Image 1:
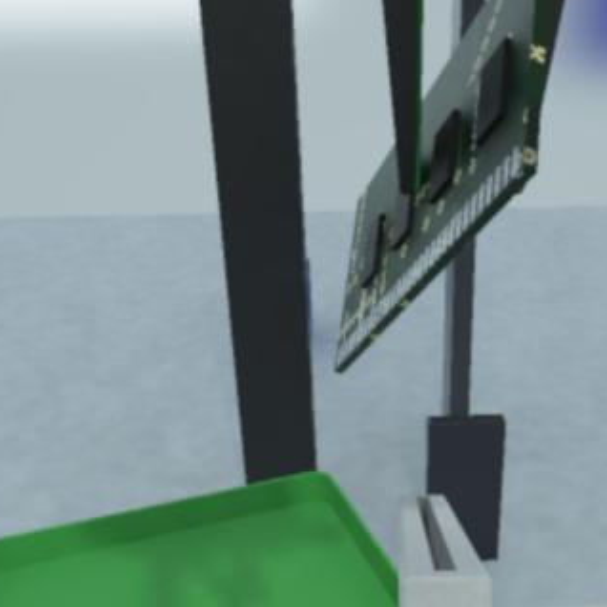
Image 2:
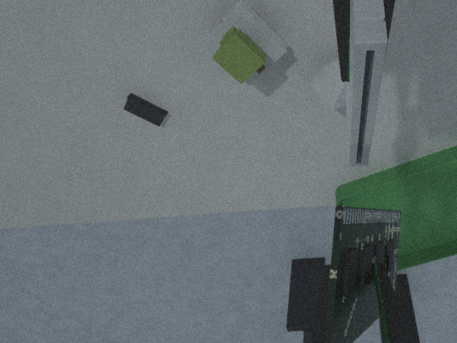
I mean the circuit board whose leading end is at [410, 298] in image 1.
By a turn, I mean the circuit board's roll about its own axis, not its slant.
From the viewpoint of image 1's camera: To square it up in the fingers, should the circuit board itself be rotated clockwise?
no
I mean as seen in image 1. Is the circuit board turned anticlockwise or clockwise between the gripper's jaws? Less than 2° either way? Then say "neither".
clockwise
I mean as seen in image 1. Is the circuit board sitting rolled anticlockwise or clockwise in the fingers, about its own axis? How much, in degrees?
21° clockwise
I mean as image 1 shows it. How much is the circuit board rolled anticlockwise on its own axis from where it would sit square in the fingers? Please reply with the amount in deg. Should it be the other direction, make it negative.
-21
